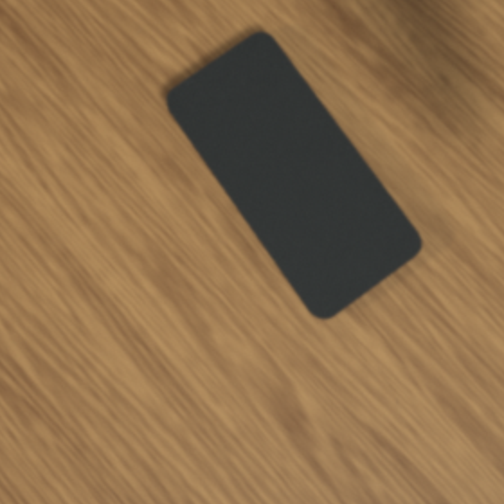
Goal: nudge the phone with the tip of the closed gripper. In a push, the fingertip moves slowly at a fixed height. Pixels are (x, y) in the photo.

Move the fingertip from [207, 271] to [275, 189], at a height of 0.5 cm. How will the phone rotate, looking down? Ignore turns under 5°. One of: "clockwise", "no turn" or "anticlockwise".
no turn
